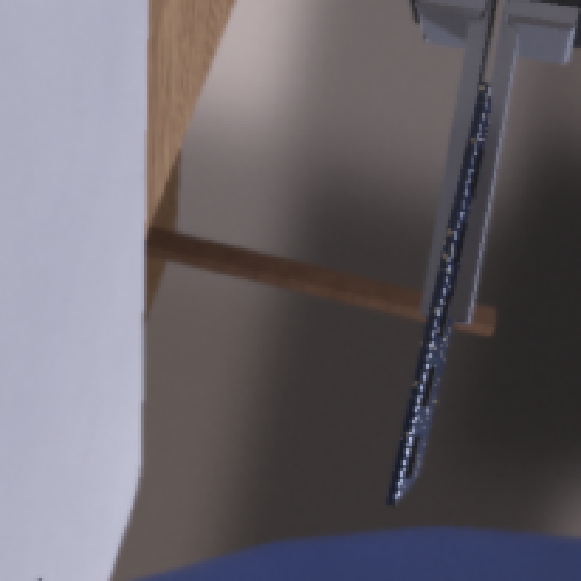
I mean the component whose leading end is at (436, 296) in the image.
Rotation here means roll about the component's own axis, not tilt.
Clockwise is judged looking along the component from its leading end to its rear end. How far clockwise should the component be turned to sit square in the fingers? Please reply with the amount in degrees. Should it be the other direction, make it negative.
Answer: -3
